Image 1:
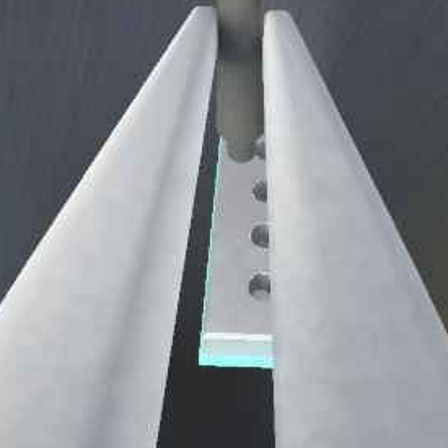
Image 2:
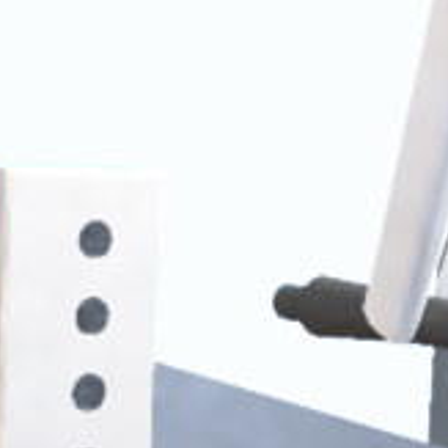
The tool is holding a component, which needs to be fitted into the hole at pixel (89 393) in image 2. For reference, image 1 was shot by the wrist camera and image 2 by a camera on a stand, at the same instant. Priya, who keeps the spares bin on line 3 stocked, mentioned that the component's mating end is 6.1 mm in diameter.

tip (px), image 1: (241, 150)
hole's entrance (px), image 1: (265, 190)
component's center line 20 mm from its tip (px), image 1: (240, 87)
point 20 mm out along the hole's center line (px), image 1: (269, 147)
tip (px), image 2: (286, 301)
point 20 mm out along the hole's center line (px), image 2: (153, 406)
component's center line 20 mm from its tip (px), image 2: (364, 312)
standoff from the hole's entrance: 46.9 mm
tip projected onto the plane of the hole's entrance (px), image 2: (126, 279)
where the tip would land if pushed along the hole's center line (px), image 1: (236, 259)

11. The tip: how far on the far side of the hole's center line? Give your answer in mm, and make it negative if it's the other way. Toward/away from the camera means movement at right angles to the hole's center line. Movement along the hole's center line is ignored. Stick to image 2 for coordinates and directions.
+3.8

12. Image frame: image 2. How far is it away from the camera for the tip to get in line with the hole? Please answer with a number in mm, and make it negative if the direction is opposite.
-3.8

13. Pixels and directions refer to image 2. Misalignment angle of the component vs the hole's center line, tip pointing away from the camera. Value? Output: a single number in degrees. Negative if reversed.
-2
